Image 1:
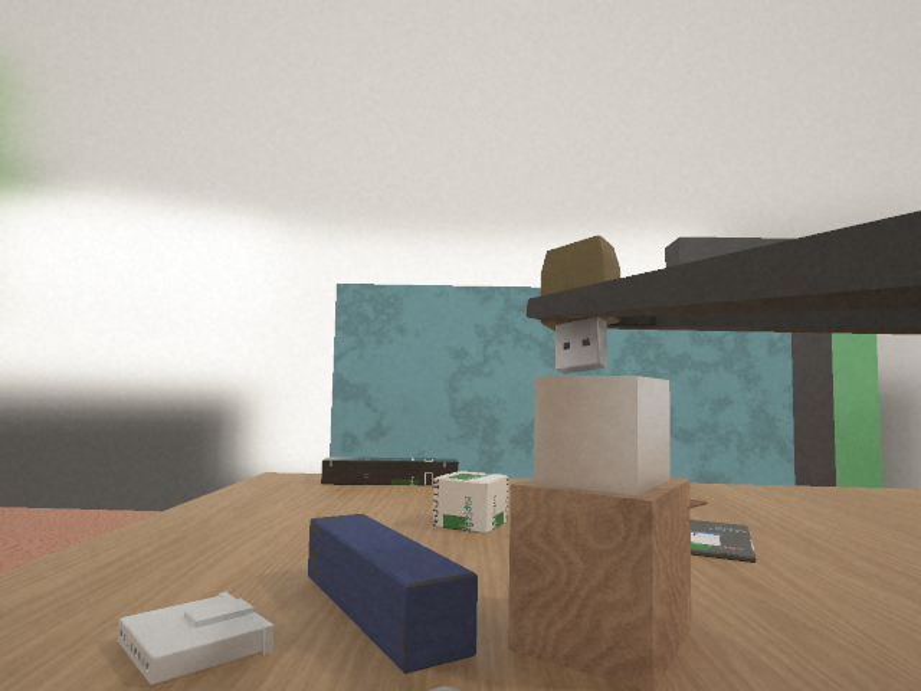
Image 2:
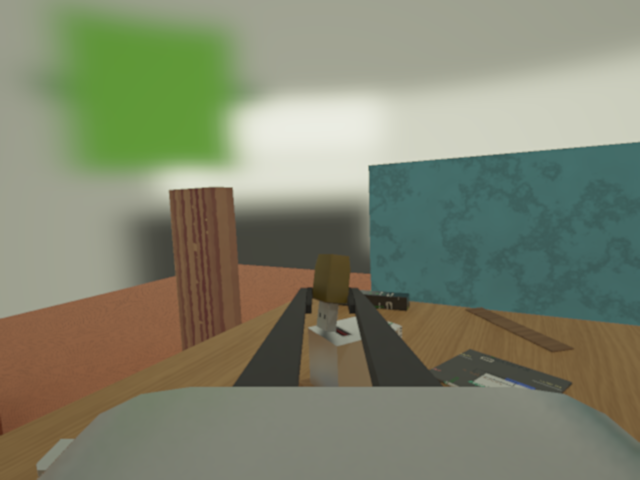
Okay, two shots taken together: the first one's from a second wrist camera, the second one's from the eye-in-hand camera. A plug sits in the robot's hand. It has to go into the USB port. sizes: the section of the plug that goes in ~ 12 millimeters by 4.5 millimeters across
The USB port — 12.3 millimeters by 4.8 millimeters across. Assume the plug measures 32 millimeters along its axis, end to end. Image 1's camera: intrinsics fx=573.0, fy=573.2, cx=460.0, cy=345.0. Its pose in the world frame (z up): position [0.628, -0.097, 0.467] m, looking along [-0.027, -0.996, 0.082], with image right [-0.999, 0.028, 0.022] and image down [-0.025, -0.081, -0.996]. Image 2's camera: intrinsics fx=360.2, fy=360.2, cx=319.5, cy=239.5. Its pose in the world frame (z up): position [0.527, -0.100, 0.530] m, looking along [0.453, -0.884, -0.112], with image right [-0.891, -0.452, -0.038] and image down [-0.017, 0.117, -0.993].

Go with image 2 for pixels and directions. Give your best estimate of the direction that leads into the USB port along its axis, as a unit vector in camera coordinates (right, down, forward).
[0.04, 0.99, 0.11]

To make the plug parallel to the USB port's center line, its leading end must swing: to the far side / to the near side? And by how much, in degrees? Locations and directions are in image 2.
far side, 11.4°

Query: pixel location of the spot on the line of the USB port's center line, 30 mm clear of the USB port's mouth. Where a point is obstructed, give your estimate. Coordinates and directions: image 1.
(596, 259)

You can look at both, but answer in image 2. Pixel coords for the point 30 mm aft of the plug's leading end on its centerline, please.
(332, 260)

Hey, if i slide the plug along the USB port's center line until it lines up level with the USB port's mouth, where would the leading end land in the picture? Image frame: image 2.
(326, 333)

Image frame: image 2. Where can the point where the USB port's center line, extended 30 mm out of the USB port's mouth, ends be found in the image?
(337, 263)

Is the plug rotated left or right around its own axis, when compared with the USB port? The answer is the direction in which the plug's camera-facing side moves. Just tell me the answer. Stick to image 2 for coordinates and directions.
left

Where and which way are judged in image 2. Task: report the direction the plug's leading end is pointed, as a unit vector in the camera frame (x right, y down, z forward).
[-0.11, 0.99, -0.08]

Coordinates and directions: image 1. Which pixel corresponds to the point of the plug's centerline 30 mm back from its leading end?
(579, 257)

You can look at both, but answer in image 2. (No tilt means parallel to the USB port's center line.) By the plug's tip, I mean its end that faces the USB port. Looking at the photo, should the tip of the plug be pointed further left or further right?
It should be pointed further right.

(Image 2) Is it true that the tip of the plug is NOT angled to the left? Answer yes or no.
no

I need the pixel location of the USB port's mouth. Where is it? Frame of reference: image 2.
(339, 331)

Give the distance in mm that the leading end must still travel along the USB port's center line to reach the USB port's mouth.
1.8 mm

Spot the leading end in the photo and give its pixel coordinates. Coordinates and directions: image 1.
(581, 369)

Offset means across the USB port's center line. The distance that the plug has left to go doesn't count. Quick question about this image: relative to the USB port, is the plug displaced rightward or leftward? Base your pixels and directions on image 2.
It's displaced leftward.

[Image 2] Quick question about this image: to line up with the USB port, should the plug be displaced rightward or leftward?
It should be displaced rightward.

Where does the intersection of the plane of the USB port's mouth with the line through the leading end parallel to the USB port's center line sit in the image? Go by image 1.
(581, 376)

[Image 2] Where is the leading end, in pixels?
(325, 329)

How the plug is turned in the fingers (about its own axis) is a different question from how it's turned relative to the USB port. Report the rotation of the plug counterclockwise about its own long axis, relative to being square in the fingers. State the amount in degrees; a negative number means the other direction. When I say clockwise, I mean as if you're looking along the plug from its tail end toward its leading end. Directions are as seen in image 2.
21.2

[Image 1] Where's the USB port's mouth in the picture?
(595, 377)
